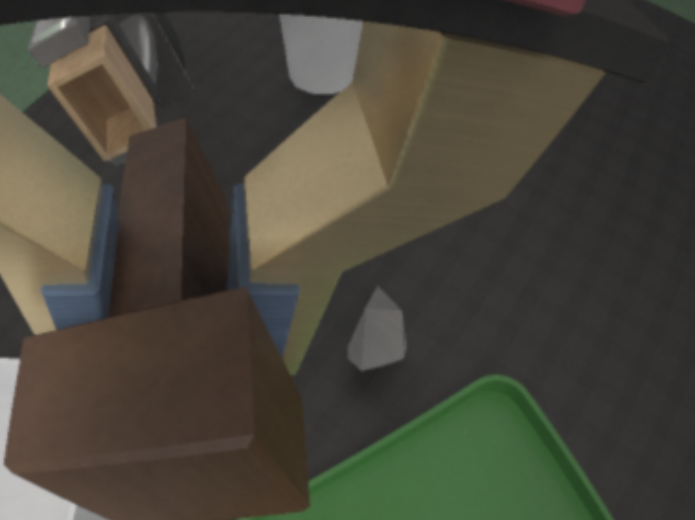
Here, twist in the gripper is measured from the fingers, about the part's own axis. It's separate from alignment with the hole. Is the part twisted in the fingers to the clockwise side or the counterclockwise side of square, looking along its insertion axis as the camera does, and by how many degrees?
the counterclockwise side, 21 degrees
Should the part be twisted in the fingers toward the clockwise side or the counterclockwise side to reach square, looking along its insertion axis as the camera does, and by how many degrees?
the clockwise side, 21 degrees
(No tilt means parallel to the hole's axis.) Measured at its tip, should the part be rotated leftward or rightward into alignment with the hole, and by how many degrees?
Leftward, 7°
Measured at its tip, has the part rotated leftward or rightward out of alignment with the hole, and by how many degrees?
Rightward, 7°
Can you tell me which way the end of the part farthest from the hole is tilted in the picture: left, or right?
Left
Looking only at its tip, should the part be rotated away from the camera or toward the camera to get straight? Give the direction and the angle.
Away from the camera, 2°
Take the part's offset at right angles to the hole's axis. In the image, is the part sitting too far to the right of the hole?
Yes
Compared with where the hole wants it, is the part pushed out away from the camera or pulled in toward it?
Pulled in
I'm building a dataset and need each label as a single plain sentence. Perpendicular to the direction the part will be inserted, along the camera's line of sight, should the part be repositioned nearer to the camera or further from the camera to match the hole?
It should be repositioned further from the camera.
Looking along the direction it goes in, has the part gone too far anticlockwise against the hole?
No
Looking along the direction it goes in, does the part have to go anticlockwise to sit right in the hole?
Yes
